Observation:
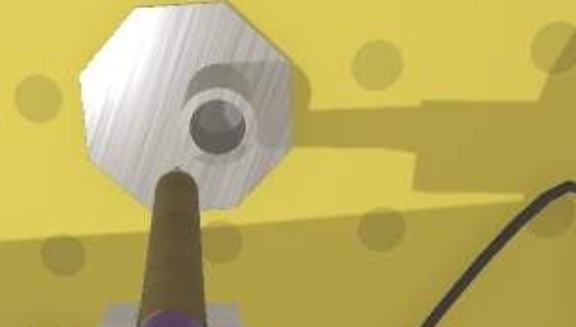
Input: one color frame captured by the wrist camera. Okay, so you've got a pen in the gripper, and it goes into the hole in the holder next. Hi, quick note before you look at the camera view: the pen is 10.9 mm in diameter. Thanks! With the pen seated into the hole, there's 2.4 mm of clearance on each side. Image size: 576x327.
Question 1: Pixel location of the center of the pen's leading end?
(177, 168)
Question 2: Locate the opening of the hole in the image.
(217, 127)
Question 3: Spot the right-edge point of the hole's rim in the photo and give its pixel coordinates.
(245, 127)
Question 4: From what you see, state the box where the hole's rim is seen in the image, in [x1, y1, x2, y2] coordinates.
[189, 99, 245, 154]
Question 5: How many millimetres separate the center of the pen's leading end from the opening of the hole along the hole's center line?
Can't tell exactly when looking along the axis: about 0 to 6 mm. A look from the side would settle it.
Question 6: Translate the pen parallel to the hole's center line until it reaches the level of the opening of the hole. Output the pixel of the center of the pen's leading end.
(178, 165)
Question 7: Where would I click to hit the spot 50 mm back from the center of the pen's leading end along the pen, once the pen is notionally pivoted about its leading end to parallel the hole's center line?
(165, 225)
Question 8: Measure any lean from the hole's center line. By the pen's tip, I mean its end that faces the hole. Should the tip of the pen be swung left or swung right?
It should be swung right.
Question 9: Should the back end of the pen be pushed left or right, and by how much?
Left, 3°
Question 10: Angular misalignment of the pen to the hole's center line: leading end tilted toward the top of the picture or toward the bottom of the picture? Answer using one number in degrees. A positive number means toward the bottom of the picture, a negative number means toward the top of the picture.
1
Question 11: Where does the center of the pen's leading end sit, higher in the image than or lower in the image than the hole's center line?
lower
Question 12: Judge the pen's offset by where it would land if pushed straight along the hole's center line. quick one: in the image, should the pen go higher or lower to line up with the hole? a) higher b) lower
a
